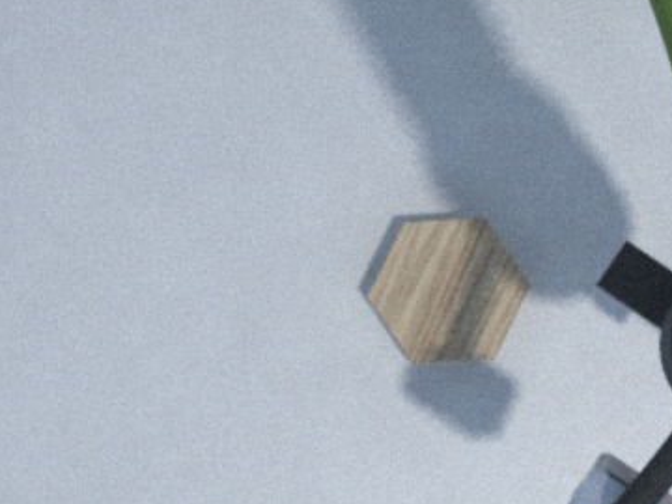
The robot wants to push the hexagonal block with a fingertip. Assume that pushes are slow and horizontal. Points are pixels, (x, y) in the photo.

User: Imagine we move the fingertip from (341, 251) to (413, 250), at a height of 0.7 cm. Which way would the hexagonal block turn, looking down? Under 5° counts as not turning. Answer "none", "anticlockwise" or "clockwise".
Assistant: clockwise

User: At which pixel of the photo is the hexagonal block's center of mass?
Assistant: (449, 291)

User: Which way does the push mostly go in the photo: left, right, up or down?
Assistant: right
